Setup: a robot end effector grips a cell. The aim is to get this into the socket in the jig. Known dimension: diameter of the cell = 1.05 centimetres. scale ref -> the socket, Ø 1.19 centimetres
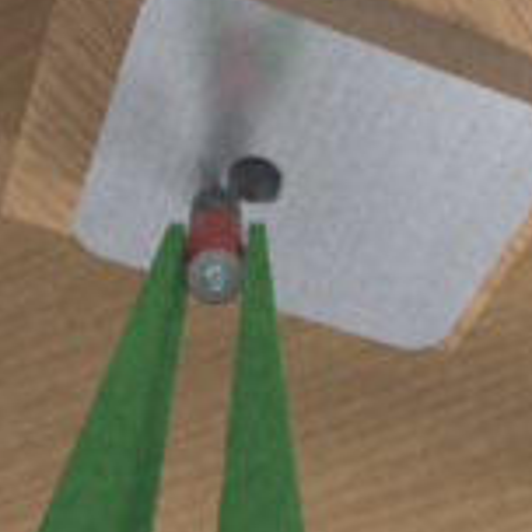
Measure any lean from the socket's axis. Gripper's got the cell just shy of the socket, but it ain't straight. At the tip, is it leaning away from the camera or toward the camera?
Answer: Away
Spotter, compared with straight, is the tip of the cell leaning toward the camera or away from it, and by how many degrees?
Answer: Away from the camera, 21°
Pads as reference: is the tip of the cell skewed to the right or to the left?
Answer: left
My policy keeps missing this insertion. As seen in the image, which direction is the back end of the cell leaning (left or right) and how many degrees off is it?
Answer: Right, 3 degrees
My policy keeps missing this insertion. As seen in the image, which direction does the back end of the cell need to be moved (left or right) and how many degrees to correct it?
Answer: Left, 3 degrees
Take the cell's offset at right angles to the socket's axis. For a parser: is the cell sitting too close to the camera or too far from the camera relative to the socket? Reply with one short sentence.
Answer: It is too far from the camera.
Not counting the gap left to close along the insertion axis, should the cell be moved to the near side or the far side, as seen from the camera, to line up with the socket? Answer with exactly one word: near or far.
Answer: near
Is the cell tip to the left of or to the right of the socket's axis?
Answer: left
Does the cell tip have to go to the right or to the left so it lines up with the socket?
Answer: right
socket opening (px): (253, 182)
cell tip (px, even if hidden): (215, 209)
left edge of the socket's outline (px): (224, 178)
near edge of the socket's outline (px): (256, 158)
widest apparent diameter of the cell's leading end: 49 px
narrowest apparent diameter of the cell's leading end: 46 px
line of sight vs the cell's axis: 15 deg
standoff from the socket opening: 3.8 mm
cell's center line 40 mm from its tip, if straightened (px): (198, 341)
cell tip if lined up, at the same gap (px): (252, 192)
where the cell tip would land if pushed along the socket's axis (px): (217, 199)
